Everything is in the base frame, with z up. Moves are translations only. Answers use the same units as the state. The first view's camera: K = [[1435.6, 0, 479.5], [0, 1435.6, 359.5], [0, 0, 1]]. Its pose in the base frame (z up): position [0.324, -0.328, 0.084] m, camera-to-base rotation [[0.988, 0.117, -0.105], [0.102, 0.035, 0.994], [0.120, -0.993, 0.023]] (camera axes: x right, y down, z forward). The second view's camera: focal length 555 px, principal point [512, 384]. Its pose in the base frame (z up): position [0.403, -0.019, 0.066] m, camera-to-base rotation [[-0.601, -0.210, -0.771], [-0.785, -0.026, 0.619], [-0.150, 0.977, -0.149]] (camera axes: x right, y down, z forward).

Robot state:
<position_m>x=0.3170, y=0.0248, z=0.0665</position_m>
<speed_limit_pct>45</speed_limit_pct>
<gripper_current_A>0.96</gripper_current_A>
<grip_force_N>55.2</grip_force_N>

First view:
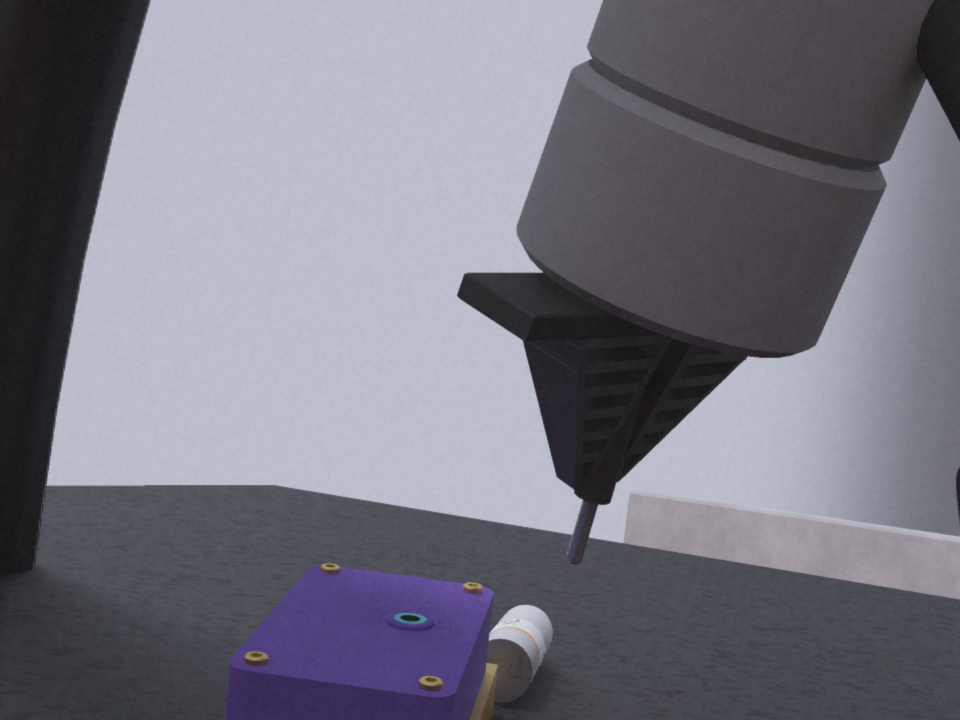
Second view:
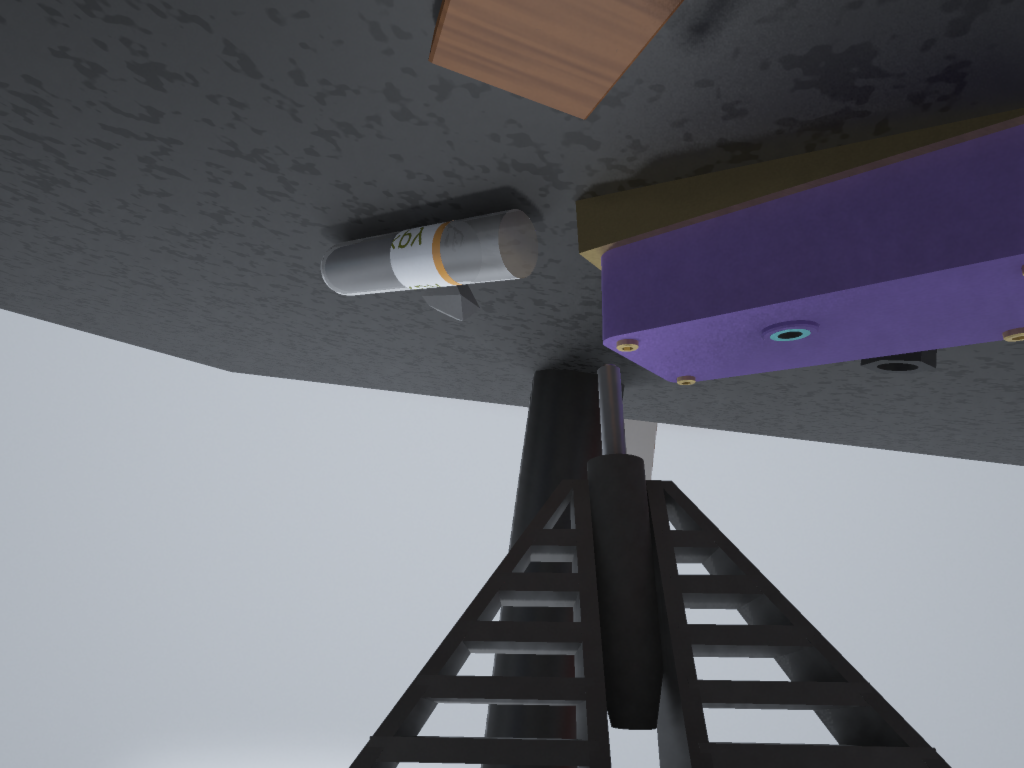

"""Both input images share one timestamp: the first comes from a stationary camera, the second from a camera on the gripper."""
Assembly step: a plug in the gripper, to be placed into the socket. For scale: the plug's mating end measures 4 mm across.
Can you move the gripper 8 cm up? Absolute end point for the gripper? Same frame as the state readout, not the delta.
x=0.3170, y=0.0248, z=0.1465
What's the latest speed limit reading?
45%
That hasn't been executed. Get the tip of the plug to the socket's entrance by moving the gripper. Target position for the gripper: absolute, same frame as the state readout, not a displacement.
x=0.2812, y=0.0029, z=0.0507
